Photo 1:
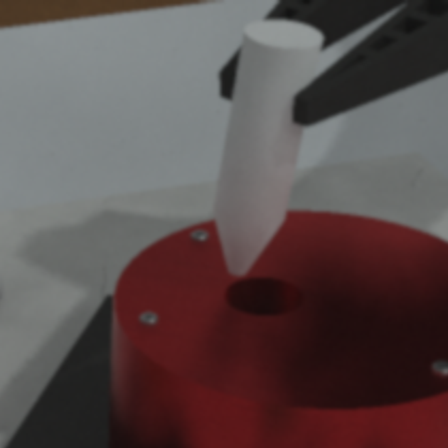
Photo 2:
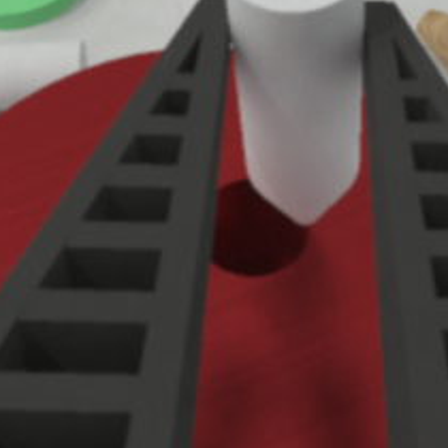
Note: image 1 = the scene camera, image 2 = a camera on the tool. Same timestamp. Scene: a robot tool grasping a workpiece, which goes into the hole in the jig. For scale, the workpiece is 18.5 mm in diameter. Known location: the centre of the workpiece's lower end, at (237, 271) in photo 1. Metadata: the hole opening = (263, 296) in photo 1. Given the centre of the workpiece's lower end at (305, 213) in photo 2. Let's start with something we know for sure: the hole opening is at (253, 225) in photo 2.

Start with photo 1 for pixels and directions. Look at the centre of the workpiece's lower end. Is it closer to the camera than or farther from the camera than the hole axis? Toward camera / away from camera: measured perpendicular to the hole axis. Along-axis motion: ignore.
Farther

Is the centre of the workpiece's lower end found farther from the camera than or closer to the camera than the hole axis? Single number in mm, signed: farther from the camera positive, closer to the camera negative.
+5

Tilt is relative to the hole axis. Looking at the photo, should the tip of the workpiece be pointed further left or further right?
It should be pointed further right.

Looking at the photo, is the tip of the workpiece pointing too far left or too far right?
It's pointing too far left.
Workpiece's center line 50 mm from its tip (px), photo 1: (273, 84)
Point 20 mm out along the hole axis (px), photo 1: (271, 225)
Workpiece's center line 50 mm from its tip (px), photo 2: (296, 23)
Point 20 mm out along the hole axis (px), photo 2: (253, 156)
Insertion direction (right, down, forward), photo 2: [-0.04, 0.73, 0.68]
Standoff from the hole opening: 4 mm
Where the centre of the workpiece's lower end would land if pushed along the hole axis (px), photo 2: (304, 225)
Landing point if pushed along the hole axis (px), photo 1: (236, 284)

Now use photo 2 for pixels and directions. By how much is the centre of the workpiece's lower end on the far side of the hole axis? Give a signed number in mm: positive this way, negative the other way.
0

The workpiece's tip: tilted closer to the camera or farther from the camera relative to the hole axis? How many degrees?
Farther, 4°
